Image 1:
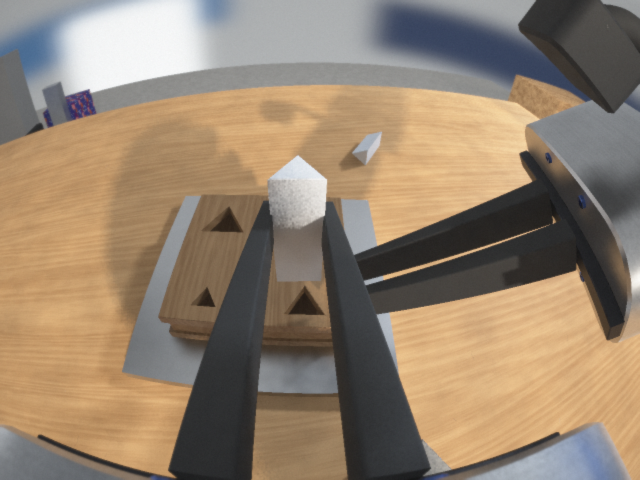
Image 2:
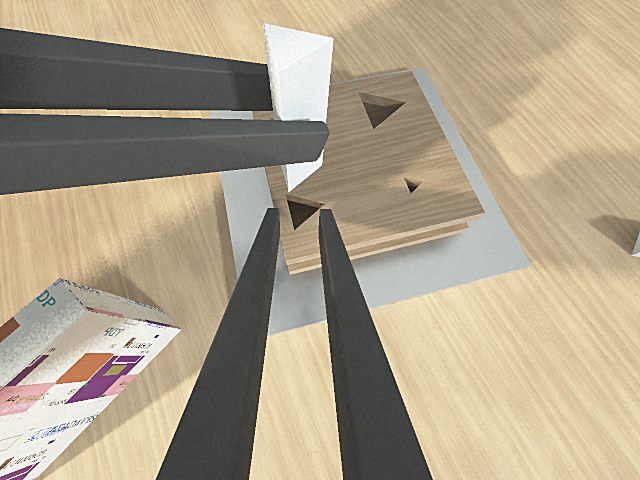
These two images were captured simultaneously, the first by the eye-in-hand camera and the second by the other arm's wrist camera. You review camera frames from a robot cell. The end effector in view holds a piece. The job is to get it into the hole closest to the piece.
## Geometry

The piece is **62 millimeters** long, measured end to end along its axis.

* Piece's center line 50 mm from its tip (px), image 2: [293, 77]
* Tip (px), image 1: [299, 272]
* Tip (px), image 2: [296, 170]
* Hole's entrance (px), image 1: [304, 304]
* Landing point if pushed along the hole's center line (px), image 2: [299, 203]
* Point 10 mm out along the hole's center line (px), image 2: [300, 200]
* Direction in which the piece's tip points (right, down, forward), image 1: [-0.03, 0.73, 0.68]

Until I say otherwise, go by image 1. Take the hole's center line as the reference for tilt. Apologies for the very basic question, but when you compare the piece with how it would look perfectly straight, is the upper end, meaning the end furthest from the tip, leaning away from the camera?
Yes

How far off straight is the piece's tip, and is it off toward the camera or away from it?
3°, toward the camera
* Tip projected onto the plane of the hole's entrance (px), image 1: [298, 304]
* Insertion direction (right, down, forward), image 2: [-0.01, 0.37, 0.93]

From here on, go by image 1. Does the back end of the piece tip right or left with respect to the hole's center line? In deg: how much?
Left, 1°
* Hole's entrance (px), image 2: [301, 208]
